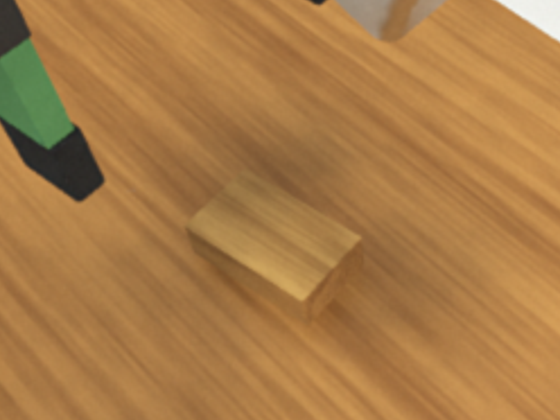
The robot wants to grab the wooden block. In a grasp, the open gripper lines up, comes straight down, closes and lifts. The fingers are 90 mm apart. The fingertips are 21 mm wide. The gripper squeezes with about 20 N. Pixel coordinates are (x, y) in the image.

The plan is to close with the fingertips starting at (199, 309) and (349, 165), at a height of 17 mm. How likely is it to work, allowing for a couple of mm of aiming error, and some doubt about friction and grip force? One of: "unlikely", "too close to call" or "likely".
too close to call
